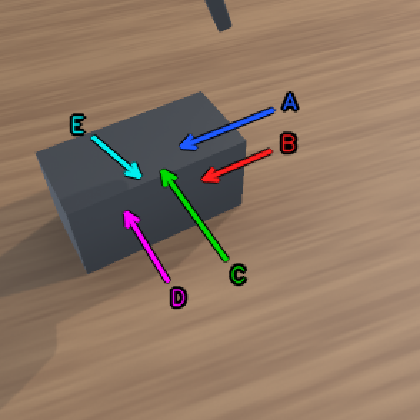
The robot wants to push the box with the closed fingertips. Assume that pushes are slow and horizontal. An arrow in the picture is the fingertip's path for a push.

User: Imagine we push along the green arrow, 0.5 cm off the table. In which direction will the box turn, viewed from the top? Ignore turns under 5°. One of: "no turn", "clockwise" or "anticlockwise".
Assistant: anticlockwise
